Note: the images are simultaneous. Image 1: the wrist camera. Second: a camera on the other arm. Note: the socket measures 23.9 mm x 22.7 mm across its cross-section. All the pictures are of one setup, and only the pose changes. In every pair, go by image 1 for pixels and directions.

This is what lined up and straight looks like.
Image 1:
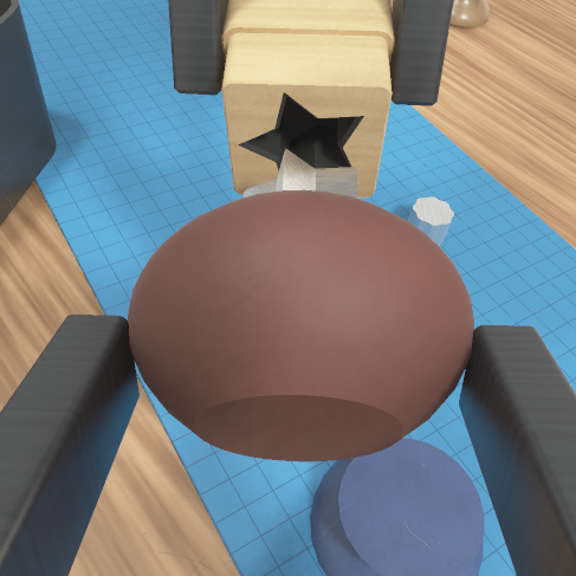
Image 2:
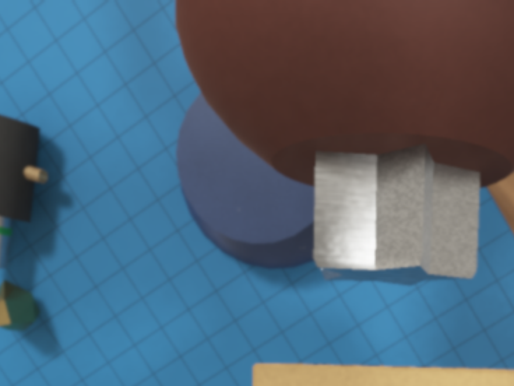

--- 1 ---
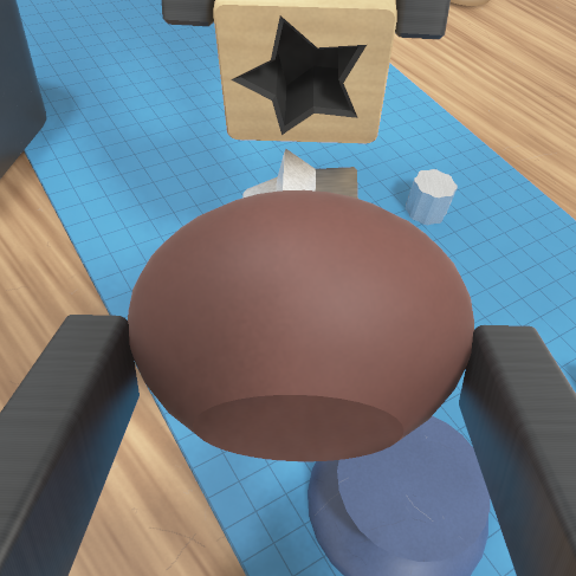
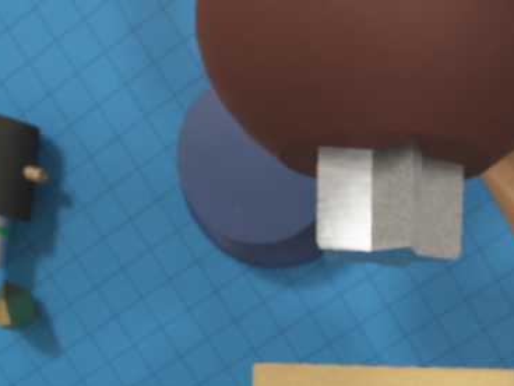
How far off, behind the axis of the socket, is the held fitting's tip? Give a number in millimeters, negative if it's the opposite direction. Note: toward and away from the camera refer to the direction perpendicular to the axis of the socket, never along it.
12.7

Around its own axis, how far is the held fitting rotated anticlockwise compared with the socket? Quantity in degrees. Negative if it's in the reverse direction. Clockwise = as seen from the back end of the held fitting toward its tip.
0

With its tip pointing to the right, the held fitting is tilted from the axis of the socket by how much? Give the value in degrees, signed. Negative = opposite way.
0
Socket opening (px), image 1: [303, 81]
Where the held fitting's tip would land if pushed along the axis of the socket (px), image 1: [305, 132]

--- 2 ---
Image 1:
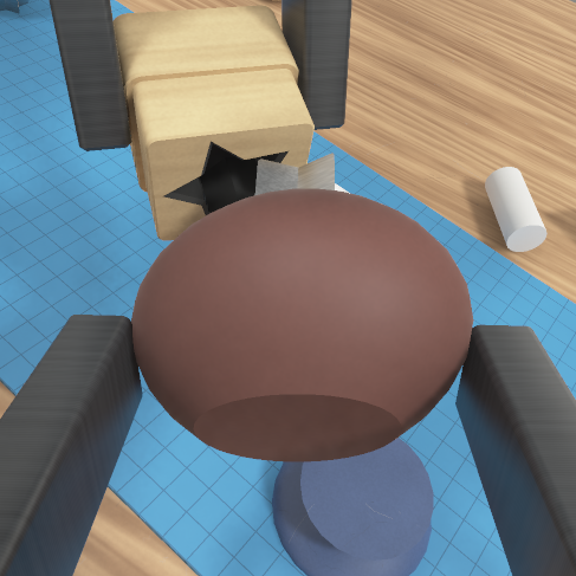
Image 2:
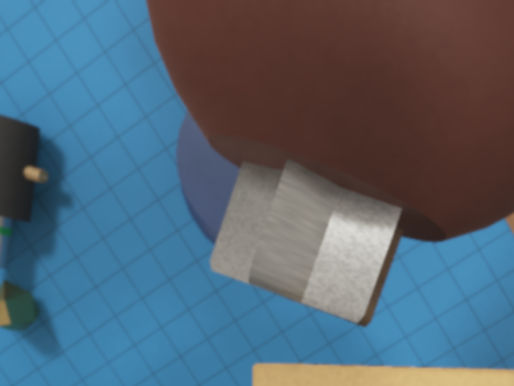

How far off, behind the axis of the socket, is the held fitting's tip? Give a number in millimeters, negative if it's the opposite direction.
-1.7

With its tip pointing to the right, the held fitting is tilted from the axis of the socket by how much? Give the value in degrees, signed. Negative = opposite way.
17
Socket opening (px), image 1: [231, 186]
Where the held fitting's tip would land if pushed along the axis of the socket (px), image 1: [291, 160]

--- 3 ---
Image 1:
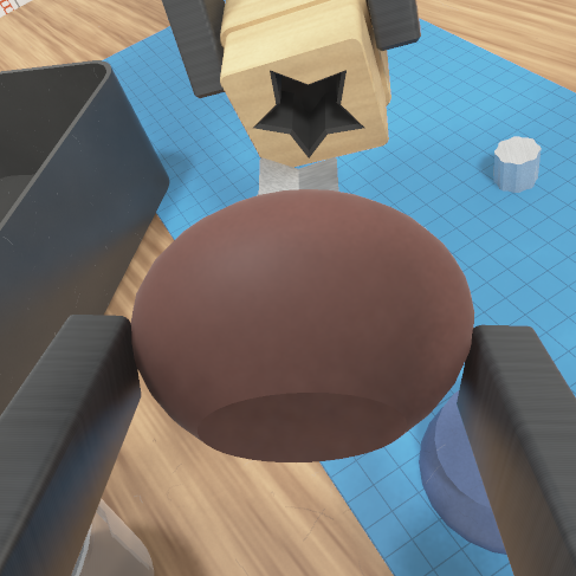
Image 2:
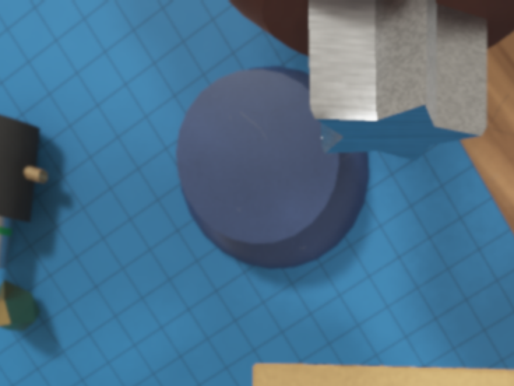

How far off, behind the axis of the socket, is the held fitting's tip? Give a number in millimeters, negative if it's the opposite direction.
-4.9

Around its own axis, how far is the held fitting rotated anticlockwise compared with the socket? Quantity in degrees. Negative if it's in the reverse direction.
-1

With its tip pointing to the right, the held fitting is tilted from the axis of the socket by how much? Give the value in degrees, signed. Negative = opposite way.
-2
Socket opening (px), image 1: [308, 113]
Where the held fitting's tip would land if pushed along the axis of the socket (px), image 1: [301, 95]
